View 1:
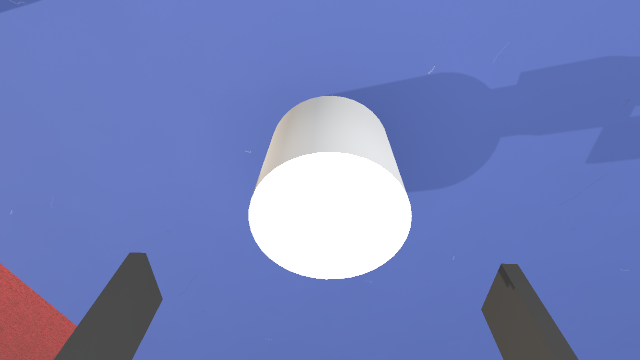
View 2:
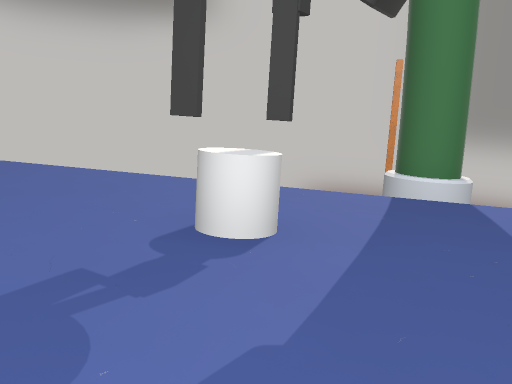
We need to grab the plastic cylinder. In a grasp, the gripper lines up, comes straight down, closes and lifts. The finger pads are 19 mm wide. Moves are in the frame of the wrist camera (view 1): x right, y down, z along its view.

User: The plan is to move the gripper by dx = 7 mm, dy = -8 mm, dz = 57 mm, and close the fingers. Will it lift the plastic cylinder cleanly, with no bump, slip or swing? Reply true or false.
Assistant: false

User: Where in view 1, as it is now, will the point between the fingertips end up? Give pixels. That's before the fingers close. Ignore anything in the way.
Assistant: (337, 224)
